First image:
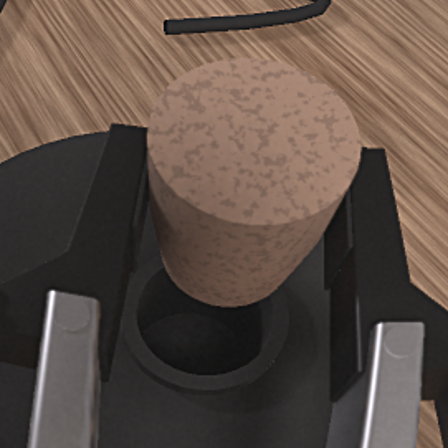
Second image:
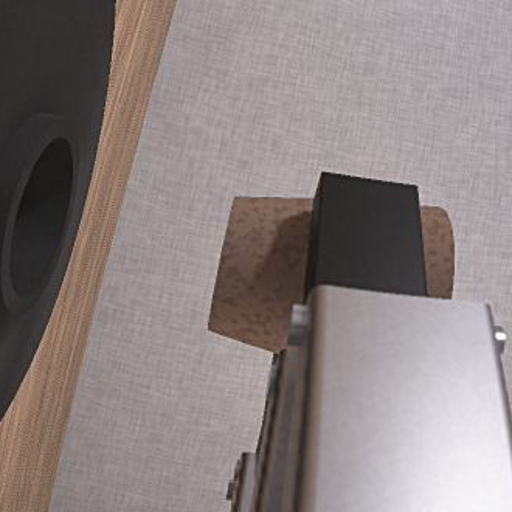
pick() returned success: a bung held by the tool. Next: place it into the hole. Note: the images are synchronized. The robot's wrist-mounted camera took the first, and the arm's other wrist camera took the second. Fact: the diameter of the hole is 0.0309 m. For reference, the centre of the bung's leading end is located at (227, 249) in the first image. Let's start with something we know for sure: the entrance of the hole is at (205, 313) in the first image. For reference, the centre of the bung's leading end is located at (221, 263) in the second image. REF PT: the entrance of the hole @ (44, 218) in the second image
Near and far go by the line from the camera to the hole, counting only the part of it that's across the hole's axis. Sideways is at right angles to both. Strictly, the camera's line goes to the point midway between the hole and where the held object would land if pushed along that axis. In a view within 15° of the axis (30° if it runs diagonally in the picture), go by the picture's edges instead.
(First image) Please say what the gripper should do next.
It's lined up and straight, so guide it straight in.

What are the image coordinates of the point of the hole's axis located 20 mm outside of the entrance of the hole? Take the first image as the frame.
(217, 277)

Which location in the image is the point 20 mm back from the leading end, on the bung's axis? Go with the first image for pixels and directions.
(241, 193)

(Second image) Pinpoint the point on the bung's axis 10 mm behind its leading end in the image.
(278, 273)

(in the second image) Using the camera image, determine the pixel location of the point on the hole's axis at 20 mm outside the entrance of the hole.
(150, 246)

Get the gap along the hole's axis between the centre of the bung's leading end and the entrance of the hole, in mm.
33

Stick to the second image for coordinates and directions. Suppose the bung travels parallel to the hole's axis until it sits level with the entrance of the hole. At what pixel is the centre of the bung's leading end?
(44, 218)

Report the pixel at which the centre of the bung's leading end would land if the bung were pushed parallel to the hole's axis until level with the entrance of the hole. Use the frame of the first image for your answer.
(206, 314)
